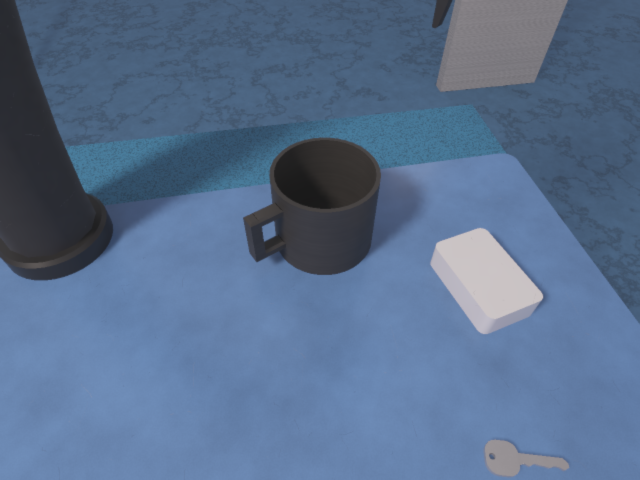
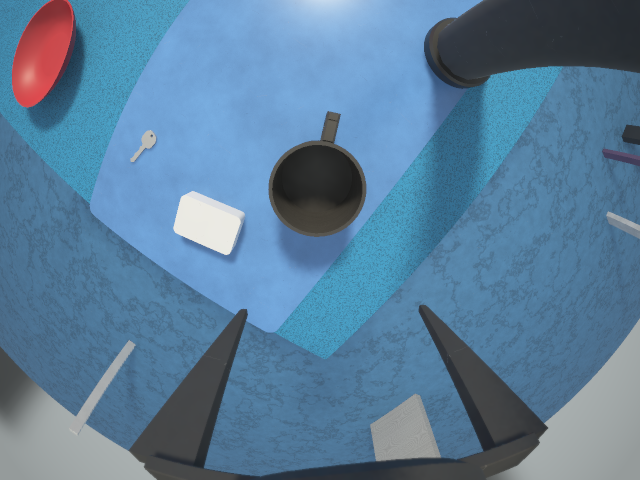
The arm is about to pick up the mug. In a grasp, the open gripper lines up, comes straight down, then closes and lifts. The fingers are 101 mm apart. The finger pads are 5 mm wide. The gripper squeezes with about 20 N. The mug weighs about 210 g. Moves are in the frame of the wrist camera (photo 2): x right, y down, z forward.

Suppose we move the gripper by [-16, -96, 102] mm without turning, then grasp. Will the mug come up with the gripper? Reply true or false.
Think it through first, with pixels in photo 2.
Open fingertips: [259, 183] and [365, 181]
Their height above the table: 56 mm
Way in: clear.
The fingers overlap it by 21 mm from their tips.
Width at the pads: 85 mm
Once gripped, the pads press on it head-on.
Weight: about 210 g
Center of mass: [318, 176], 8 mm horizontally from the middle of where it's gripped
The pads can hold that.
Answer: true
